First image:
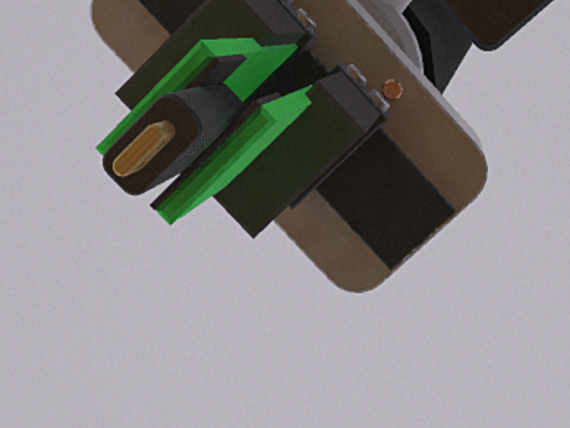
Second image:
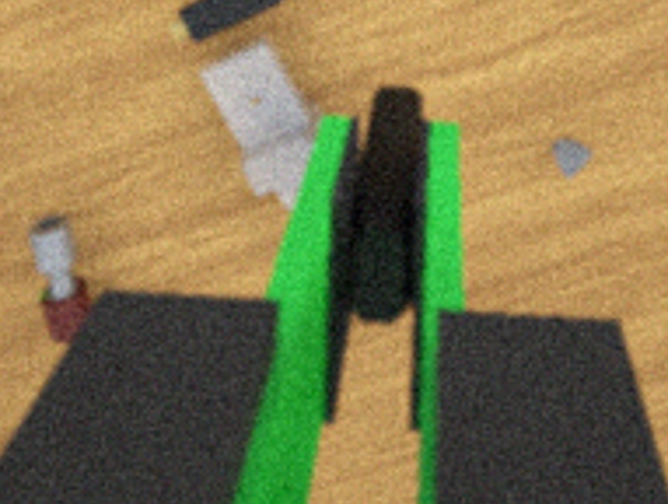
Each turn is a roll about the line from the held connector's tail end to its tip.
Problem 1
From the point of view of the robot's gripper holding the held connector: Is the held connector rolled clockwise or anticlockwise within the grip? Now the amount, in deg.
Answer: 0°
